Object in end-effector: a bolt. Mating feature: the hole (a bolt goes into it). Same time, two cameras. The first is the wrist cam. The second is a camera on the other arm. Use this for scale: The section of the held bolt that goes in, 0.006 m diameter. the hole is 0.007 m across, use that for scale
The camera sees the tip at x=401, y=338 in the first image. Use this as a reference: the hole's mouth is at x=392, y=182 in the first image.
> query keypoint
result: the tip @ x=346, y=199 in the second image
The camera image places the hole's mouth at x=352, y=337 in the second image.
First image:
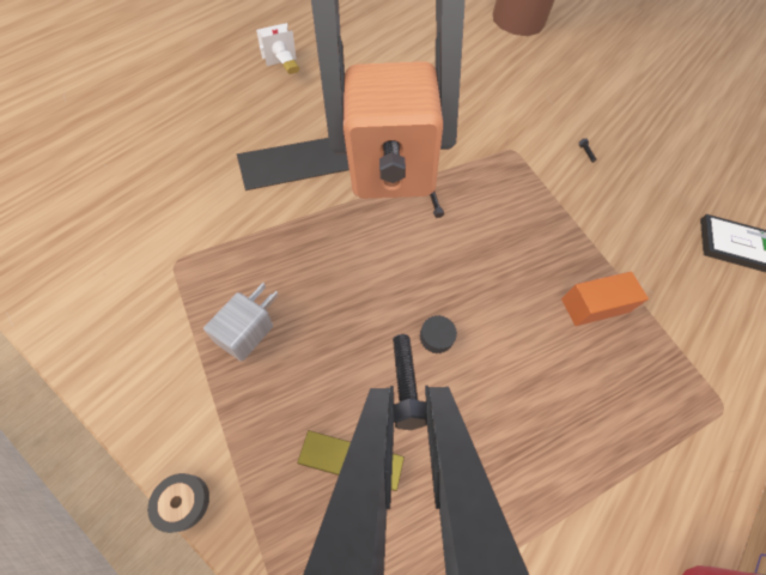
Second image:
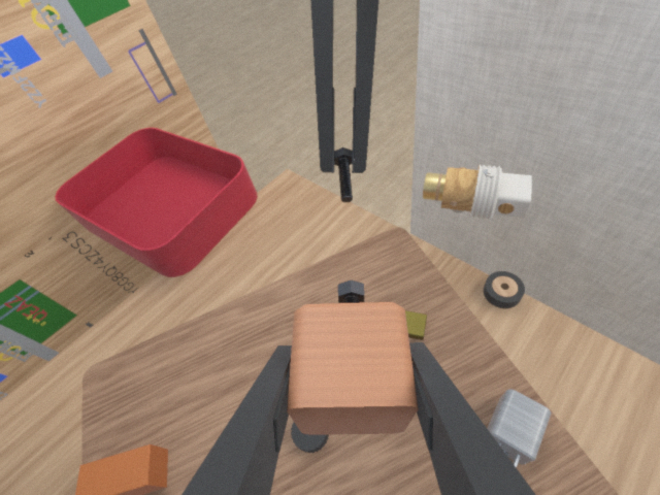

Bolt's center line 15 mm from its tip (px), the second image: x=344, y=175
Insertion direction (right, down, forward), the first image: [-0.04, -0.89, 0.46]
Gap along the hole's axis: 70.6 mm
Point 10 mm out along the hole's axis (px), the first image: x=393, y=201

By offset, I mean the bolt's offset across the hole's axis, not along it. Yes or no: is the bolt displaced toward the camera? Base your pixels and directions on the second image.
Yes

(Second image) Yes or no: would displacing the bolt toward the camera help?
No
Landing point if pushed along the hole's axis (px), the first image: x=392, y=176
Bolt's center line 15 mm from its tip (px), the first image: x=406, y=379
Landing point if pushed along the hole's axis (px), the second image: x=351, y=334

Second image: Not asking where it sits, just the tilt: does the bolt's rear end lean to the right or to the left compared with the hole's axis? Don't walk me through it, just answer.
Left

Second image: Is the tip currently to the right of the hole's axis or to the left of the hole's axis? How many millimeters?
0.3 mm left

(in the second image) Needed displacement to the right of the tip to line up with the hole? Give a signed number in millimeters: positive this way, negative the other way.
0.3
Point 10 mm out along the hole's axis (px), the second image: x=351, y=314
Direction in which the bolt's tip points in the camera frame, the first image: [-0.08, -0.77, 0.63]

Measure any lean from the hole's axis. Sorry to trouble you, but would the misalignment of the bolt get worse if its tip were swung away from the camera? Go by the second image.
Yes

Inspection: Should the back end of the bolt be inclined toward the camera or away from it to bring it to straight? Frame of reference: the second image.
The back end should be inclined 11.5° away from the camera.
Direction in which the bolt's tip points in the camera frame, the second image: [0.06, 0.91, -0.41]

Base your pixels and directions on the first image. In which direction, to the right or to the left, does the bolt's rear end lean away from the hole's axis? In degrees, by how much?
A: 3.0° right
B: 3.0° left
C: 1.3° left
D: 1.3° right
A
